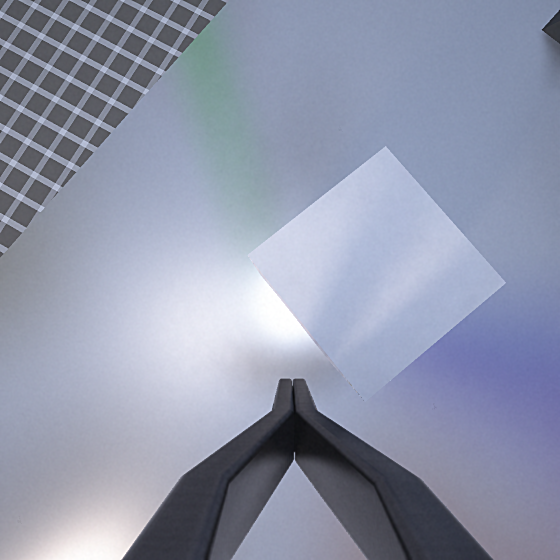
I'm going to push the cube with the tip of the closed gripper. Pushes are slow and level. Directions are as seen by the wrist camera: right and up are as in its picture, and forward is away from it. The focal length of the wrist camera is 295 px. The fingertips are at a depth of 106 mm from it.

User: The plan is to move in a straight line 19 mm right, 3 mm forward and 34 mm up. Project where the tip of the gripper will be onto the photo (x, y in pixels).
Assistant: [341, 306]

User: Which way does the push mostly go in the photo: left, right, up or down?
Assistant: up

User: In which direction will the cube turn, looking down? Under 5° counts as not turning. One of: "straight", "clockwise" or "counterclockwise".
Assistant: straight

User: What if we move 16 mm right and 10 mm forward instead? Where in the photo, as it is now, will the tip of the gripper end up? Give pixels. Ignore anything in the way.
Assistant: [331, 390]

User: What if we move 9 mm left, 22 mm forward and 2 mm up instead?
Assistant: [268, 375]
